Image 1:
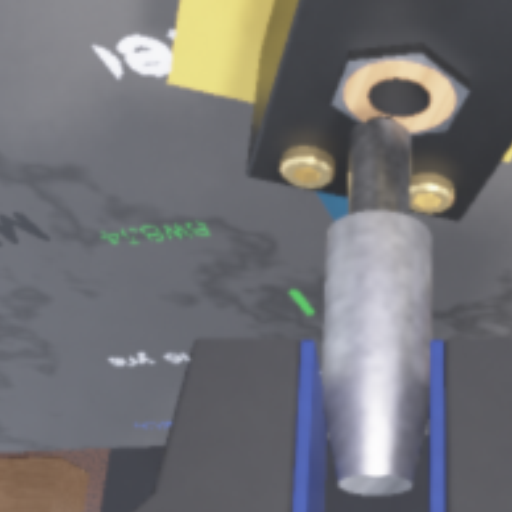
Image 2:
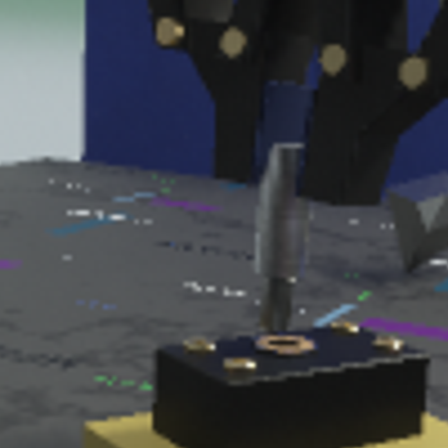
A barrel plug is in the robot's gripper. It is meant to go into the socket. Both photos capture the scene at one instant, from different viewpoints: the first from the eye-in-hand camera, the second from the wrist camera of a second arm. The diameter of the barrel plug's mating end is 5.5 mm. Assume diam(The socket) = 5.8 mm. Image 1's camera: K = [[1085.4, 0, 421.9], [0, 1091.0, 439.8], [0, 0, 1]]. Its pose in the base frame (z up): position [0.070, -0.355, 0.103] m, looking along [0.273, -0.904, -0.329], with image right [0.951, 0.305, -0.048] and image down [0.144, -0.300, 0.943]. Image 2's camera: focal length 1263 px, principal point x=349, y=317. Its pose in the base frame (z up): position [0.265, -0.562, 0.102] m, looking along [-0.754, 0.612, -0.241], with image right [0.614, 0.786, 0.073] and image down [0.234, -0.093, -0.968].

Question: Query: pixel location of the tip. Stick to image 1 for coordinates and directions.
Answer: x=380, y=128
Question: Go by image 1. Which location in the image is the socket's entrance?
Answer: x=399, y=97
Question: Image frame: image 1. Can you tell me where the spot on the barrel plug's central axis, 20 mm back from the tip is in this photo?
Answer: x=377, y=333
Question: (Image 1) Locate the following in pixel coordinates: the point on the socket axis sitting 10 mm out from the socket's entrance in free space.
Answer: x=393, y=195
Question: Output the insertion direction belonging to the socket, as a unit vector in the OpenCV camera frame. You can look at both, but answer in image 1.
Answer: [0.05, -0.94, 0.33]
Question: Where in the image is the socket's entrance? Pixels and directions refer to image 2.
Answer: x=285, y=343
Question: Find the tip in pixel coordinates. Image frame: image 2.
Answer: x=273, y=331
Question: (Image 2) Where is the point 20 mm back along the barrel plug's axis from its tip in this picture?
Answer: x=283, y=221
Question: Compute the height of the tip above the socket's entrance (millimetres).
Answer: 2.2
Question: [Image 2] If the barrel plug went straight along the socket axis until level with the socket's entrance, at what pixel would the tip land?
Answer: x=272, y=343
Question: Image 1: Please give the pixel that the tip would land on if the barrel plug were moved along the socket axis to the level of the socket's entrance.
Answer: x=382, y=108
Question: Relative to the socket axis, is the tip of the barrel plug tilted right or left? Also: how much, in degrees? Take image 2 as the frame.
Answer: 2° left
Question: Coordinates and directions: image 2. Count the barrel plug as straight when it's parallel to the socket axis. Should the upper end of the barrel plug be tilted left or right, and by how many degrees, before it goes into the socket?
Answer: Left, 2 degrees
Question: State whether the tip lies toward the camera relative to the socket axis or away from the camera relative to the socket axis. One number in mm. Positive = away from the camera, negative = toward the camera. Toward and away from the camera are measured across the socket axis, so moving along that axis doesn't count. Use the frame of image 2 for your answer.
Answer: -0.3
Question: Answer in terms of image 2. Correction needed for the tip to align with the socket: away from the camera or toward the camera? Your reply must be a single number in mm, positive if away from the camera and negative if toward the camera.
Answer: 0.3
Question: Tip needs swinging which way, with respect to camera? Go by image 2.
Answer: Toward the camera.
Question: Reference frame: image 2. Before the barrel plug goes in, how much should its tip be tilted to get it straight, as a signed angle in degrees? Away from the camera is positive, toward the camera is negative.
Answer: -2°
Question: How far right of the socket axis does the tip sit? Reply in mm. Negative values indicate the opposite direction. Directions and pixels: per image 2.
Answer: -2.2
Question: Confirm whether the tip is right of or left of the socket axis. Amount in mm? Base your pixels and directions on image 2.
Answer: 2.2 mm left
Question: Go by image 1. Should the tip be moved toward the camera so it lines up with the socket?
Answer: yes
